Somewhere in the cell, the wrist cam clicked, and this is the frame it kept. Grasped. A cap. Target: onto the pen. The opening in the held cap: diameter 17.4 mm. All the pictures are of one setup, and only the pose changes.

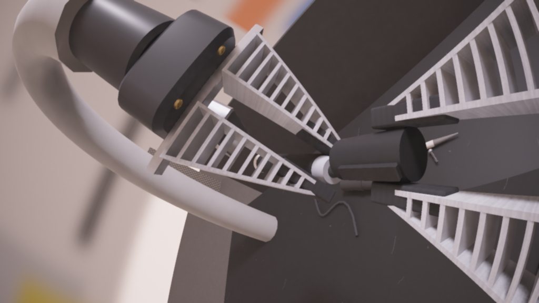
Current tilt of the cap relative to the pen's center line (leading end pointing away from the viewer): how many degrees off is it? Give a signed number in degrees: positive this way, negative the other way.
-1.2
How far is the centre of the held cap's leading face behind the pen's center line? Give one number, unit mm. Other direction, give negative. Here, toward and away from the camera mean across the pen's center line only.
-0.9
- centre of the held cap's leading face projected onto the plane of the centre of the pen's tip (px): [341, 159]

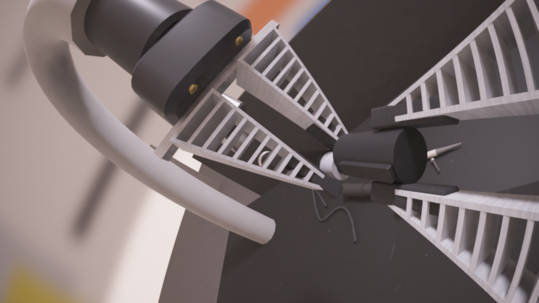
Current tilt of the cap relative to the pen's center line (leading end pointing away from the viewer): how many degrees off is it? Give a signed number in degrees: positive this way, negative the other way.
+5.2
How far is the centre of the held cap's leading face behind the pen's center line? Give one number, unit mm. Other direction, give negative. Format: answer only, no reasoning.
-2.1
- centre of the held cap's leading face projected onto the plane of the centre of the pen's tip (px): [348, 153]

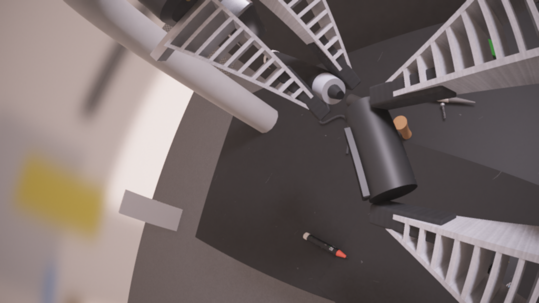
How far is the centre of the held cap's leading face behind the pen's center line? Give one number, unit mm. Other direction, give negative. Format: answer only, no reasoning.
+5.0
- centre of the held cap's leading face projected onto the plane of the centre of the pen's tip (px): [347, 99]

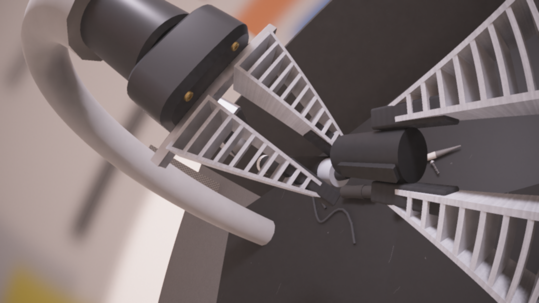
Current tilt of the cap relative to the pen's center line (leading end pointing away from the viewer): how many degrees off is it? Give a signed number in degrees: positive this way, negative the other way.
+0.5
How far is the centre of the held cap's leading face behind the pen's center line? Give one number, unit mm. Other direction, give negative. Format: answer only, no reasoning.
-2.7
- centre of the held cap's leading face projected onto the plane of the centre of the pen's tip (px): [345, 155]

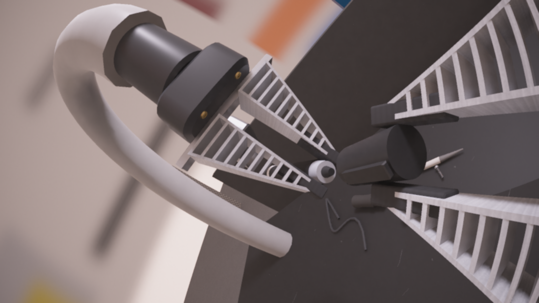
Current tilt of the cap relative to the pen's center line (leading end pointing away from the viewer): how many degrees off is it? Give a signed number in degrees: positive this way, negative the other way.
+6.0
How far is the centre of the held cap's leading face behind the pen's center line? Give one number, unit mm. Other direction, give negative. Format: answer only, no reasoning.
-3.0
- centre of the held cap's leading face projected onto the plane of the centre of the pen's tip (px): [327, 167]

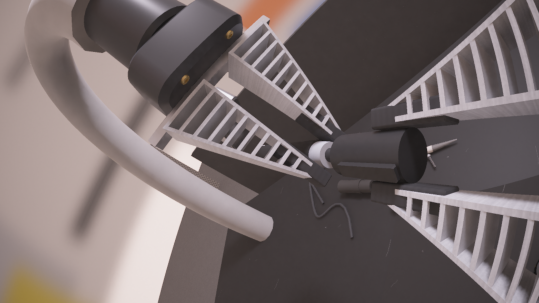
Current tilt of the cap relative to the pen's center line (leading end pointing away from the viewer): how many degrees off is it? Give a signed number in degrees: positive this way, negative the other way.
0.0
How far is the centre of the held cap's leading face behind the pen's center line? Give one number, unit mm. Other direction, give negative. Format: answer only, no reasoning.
0.0
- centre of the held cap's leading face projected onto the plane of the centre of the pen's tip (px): [338, 155]

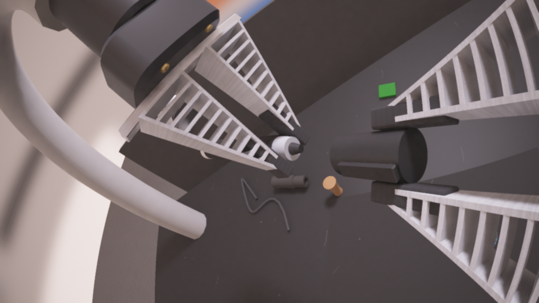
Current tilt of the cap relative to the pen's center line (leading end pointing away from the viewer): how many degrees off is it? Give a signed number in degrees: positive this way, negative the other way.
+19.6
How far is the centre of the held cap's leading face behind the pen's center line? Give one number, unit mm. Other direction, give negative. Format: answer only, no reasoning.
-0.1
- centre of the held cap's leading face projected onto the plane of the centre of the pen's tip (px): [301, 154]
